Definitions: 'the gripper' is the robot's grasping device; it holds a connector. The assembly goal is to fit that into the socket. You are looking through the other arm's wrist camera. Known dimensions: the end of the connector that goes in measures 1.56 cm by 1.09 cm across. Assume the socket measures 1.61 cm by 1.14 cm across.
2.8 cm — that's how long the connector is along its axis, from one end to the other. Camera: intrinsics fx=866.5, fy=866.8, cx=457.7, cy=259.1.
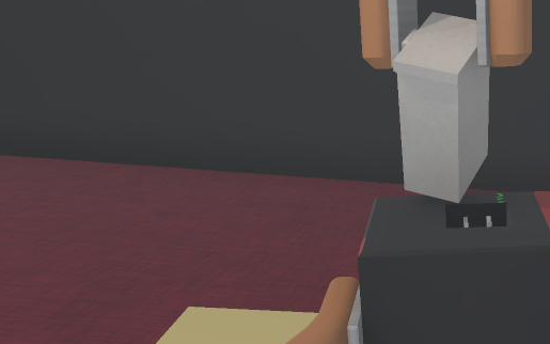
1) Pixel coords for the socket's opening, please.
[477, 214]

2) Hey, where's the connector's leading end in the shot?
[447, 172]

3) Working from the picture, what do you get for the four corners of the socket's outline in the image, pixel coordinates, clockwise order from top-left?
[445, 204], [506, 202], [513, 225], [445, 228]

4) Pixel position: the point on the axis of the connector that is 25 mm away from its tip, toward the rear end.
[444, 59]

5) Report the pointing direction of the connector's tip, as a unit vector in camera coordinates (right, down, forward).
[0.01, 0.71, 0.70]

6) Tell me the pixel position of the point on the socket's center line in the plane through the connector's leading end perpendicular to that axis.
[477, 189]

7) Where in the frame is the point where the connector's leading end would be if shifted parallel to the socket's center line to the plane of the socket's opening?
[447, 195]

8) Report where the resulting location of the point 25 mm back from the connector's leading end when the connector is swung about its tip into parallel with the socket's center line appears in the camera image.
[442, 38]

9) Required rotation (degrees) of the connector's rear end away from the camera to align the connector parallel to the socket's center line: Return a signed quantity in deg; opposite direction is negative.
27

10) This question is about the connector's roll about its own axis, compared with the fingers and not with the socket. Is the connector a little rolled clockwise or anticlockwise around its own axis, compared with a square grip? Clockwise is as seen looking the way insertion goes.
Clockwise

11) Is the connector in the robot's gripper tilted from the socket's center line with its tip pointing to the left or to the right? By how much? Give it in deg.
Left, 1°

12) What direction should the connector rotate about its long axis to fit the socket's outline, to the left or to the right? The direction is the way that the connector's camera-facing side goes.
Right

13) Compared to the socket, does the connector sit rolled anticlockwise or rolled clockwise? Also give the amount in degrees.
Clockwise, 23°

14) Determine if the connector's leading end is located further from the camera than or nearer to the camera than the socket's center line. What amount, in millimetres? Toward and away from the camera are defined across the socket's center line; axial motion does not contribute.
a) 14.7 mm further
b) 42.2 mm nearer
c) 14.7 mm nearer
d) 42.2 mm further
a

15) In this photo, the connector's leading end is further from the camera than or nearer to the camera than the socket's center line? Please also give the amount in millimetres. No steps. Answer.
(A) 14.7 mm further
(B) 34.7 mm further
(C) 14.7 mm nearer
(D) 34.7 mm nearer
A
